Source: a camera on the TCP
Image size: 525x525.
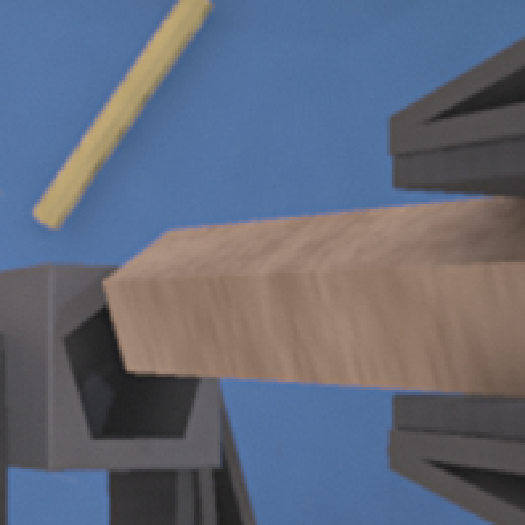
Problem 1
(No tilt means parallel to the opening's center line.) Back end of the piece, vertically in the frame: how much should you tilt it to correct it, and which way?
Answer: 2.3°, up

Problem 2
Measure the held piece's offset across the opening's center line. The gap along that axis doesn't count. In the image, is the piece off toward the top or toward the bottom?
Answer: Top

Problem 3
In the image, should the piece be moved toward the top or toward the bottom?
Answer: Bottom

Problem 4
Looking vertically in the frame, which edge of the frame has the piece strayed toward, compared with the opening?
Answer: The top edge
